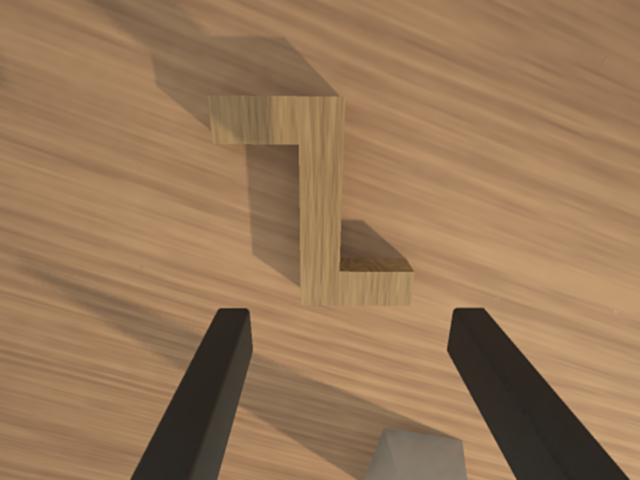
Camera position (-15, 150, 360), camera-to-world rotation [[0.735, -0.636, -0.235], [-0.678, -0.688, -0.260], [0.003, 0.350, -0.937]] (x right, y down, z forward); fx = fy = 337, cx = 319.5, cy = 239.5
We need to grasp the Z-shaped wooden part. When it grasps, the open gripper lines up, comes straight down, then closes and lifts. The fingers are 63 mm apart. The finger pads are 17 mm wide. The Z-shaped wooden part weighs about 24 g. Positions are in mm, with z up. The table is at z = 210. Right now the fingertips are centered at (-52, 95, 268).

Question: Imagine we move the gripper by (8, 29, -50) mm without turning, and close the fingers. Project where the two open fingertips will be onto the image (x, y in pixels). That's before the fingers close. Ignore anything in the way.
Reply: (238, 206) and (383, 206)

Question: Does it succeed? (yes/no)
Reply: yes

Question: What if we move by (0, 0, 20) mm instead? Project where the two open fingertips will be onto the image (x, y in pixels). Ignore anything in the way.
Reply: (239, 372) and (473, 371)

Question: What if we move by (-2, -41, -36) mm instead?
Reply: (330, 338) and (468, 338)
